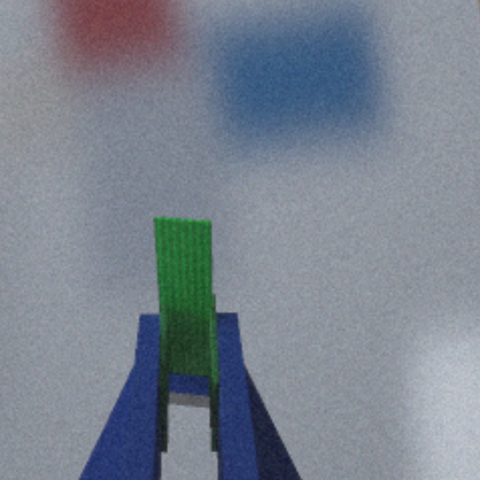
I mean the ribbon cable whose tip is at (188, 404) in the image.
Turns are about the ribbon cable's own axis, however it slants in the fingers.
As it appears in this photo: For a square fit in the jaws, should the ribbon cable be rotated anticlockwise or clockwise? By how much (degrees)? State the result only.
Anticlockwise, 10°
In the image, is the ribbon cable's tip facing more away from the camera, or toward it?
Away
